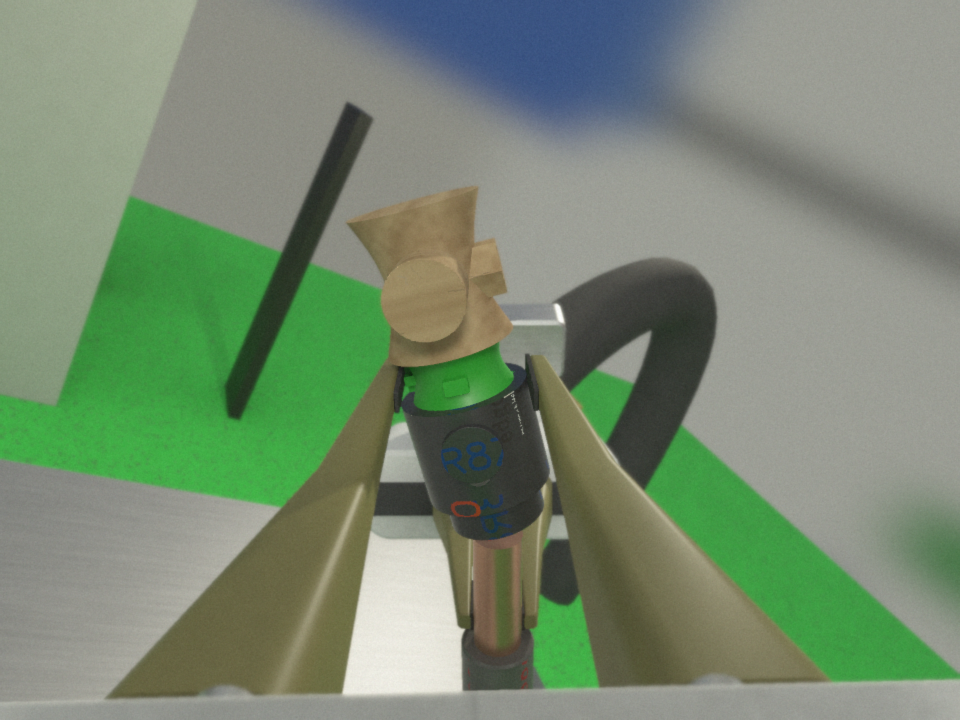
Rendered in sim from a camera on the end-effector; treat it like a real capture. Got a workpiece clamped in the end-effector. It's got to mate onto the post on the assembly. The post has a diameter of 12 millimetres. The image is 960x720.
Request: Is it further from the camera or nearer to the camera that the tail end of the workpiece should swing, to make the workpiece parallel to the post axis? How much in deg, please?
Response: Nearer, 3°

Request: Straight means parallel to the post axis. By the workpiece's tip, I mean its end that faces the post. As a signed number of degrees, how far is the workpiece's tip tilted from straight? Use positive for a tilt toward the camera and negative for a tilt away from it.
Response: +3°

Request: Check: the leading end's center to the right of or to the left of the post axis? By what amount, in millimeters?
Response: 0 mm

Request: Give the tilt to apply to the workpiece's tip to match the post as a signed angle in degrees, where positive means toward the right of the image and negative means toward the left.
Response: -14°

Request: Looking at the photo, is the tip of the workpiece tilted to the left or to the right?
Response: To the right.

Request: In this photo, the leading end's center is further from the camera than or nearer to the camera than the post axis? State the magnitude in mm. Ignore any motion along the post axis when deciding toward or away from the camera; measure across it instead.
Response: Nearer, 5 mm

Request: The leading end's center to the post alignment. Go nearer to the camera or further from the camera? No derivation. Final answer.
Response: Further
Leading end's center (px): [498, 512]
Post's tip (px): [497, 533]
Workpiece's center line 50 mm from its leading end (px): [440, 304]
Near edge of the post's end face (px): [497, 549]
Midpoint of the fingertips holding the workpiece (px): [465, 363]
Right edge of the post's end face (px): [523, 533]
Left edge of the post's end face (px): [472, 533]
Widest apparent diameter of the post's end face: 50 px
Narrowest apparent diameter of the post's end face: 30 px
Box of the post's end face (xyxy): [472, 519, 522, 549]
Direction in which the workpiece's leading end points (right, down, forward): [0.25, 0.92, 0.30]
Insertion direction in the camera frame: [0.01, 0.93, 0.36]
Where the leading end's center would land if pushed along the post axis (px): [498, 545]
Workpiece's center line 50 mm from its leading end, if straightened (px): [498, 300]
